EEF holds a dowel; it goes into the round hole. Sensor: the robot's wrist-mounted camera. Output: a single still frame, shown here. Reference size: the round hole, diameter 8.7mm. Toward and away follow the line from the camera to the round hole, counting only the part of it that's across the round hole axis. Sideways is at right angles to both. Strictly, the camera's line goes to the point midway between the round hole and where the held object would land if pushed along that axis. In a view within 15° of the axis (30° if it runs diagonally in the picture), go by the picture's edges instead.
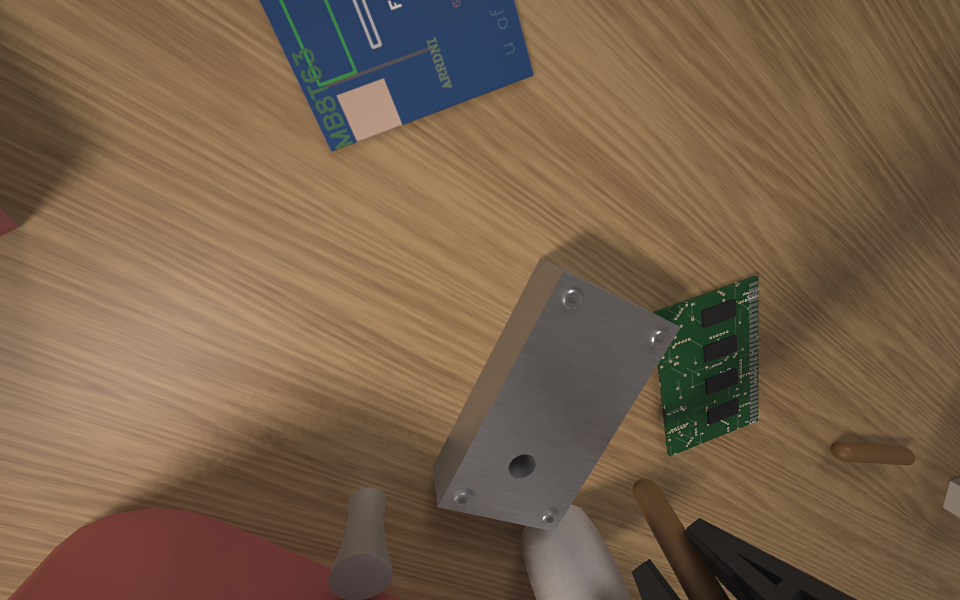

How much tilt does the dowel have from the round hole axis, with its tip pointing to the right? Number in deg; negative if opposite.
8
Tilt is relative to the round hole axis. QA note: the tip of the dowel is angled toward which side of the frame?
Right
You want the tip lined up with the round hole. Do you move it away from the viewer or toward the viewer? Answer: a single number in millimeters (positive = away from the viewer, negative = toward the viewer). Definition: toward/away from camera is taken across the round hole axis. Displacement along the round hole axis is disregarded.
-26.3
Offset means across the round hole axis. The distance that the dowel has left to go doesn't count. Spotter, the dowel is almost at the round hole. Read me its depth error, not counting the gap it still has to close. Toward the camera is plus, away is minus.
-26.3 mm
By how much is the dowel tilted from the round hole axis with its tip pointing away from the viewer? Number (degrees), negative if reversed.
0
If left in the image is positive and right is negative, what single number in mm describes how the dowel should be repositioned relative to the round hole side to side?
+28.1 mm
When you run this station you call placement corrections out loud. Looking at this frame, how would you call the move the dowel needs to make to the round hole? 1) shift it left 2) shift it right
1
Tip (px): [640, 482]
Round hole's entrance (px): [522, 466]
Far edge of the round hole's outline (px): [528, 475]
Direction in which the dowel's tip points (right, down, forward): [-0.09, -0.38, 0.92]
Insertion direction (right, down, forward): [-0.21, -0.30, 0.93]
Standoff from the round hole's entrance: 5.0 mm
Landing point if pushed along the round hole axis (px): [631, 470]
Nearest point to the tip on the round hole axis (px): [527, 478]
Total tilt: 8°
